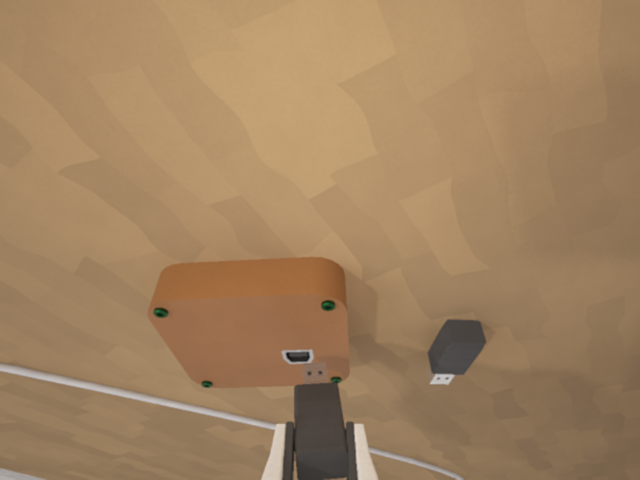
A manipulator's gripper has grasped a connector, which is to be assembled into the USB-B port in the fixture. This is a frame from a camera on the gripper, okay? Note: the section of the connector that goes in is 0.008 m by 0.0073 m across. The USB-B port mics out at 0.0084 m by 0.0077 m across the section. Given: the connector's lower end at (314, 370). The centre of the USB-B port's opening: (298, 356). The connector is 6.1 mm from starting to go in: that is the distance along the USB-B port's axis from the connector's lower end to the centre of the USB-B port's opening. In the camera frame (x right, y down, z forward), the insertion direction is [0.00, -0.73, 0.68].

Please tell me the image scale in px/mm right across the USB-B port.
2.8
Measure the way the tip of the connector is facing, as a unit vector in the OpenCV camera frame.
[-0.07, -0.35, 0.93]
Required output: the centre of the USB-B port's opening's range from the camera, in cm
15.3 cm
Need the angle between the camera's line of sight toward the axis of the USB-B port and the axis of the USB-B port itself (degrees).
63 degrees
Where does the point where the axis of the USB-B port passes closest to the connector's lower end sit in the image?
(297, 373)
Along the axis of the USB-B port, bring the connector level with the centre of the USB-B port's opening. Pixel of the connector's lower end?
(314, 354)
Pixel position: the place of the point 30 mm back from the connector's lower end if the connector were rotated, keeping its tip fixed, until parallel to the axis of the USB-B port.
(313, 467)
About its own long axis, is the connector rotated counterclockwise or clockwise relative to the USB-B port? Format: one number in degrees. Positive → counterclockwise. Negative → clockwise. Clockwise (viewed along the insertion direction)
-4
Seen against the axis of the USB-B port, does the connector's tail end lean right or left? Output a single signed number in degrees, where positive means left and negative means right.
-3
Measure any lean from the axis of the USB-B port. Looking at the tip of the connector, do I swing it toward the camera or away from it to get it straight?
Toward
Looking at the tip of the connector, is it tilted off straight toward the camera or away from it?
Away
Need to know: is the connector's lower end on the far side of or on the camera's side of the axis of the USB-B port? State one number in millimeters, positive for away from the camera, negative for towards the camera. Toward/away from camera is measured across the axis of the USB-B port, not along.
-2.0
